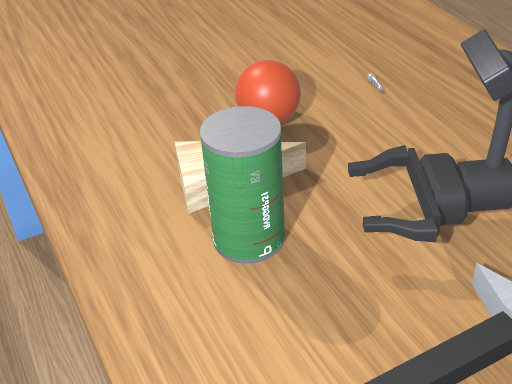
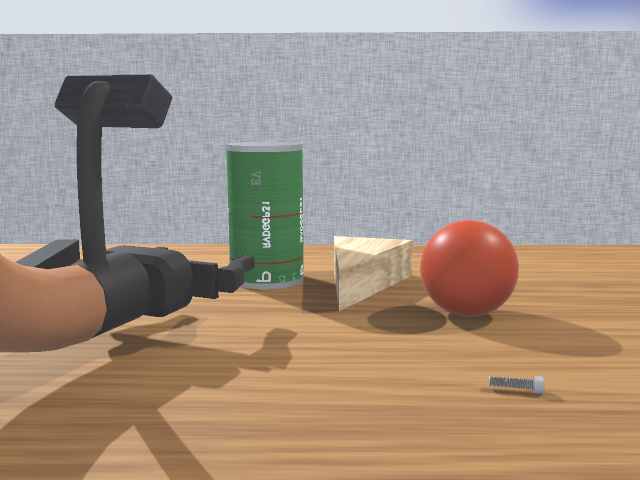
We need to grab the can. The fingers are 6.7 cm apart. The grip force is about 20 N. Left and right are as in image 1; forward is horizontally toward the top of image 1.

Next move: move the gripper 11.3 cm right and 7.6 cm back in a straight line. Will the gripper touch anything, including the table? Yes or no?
No
